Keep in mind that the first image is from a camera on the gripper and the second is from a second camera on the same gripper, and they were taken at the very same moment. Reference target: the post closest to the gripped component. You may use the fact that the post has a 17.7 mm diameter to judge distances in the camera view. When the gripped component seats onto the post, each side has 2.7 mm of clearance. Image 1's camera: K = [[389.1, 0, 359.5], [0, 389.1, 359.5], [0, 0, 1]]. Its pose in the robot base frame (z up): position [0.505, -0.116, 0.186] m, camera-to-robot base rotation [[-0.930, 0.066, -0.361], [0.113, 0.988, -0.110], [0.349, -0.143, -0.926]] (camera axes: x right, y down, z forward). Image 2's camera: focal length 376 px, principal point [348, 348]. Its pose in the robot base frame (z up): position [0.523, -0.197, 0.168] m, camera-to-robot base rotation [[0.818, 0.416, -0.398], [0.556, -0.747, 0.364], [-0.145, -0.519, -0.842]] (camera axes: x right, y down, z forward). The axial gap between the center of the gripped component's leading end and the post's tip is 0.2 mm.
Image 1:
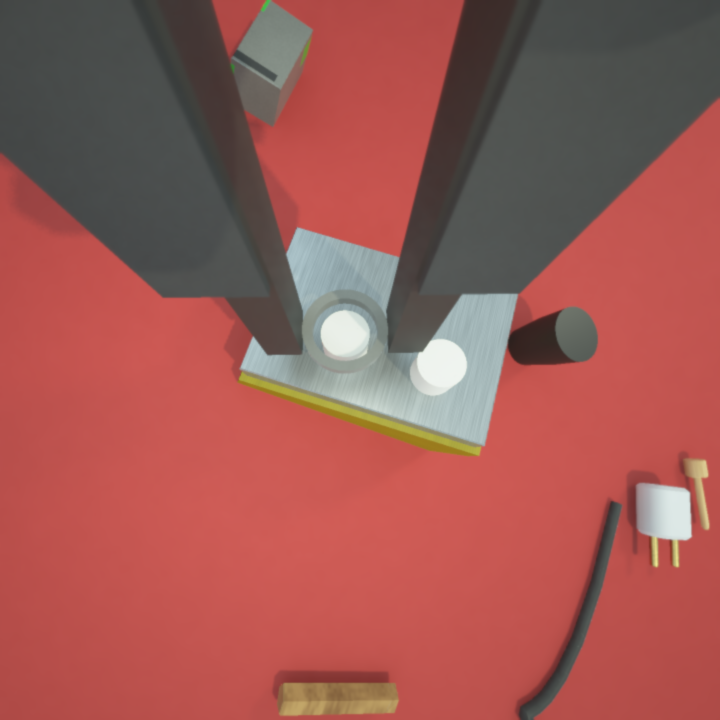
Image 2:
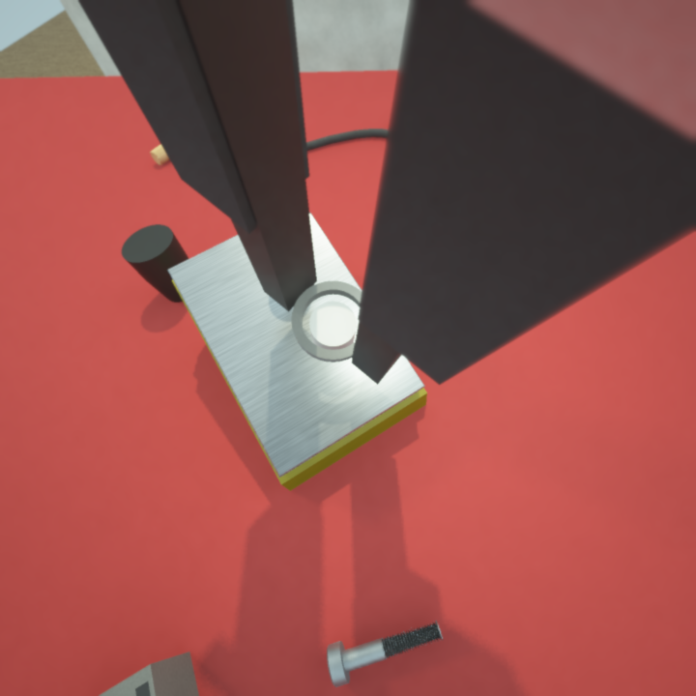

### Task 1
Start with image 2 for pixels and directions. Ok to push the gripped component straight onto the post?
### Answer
Yes. It's lined up and straight, so guide it straight on.
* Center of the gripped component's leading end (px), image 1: [345, 333]
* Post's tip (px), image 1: [345, 333]
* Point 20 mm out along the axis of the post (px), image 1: [345, 312]
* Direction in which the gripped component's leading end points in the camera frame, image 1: [-0.03, 0.26, 0.97]
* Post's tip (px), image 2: [333, 323]
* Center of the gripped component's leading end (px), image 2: [333, 323]
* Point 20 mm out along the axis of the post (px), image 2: [332, 303]
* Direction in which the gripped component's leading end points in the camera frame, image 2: [-0.03, 0.26, 0.97]
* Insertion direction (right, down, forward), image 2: [-0.03, 0.26, 0.97]
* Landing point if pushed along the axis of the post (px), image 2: [333, 323]
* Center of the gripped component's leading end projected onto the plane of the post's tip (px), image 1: [345, 333]
